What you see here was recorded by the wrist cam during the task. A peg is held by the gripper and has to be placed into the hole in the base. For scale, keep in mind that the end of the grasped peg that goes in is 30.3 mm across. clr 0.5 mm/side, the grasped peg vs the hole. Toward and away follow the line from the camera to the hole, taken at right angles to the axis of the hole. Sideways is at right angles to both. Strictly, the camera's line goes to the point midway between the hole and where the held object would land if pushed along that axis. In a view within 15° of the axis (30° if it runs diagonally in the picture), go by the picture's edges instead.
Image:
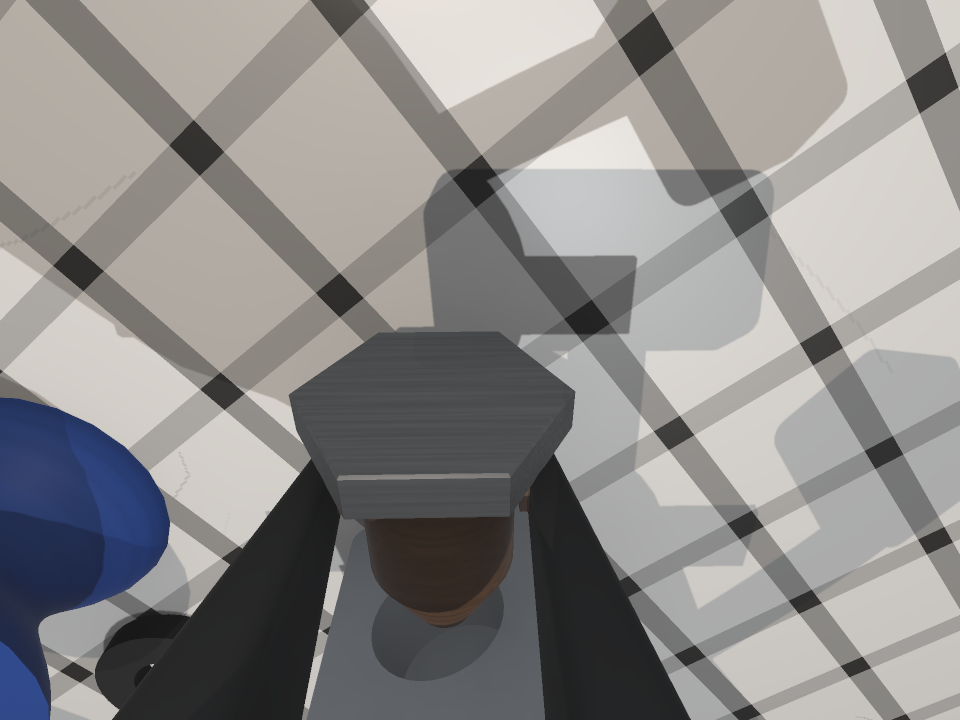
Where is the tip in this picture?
(445, 602)
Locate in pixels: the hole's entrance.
(437, 616)
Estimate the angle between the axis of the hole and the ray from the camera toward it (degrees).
42.5 degrees
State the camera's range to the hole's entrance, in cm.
15.0 cm
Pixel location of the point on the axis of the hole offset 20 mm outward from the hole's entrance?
(412, 554)
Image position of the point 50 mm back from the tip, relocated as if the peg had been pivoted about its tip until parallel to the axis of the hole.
(377, 425)
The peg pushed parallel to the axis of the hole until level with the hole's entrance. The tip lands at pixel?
(448, 610)
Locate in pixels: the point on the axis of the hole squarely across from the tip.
(434, 608)
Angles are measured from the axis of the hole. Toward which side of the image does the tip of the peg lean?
Left
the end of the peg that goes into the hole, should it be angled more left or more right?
right
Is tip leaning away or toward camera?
away
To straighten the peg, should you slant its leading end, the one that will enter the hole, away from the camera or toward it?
toward
